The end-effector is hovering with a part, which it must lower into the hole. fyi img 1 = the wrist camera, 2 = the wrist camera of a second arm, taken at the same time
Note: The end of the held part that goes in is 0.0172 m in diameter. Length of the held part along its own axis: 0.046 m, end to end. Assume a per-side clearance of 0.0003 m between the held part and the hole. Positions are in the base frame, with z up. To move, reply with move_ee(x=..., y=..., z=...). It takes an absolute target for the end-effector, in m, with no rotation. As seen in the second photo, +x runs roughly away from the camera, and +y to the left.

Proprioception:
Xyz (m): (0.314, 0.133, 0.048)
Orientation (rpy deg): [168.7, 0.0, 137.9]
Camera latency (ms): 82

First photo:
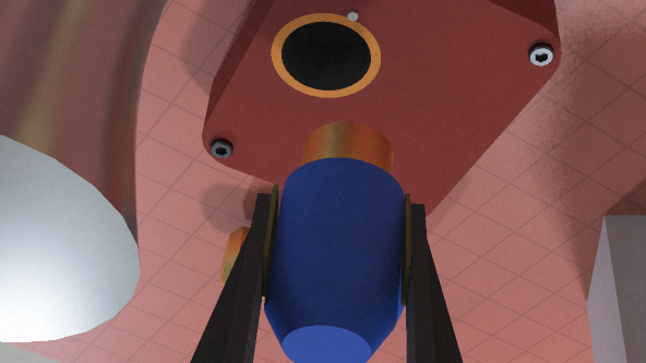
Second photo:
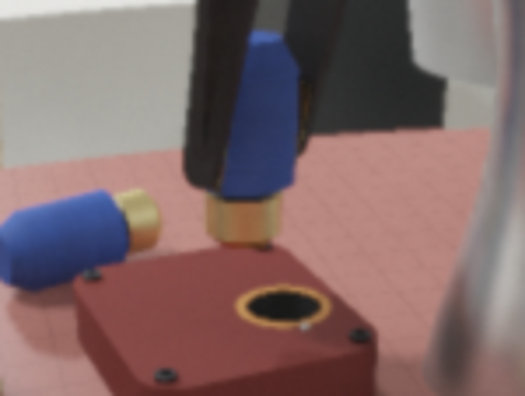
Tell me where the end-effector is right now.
(0.314, 0.133, 0.048)

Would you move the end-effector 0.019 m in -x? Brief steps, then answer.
Now at (0.314, 0.133, 0.048)
Move by (-0.019, 0.000, 0.000)
x: 0.314 - 0.019 = 0.295
y: 0.133 + 0.000 = 0.133
z: 0.048 + 0.000 = 0.048
Answer: move_ee(x=0.295, y=0.133, z=0.048)
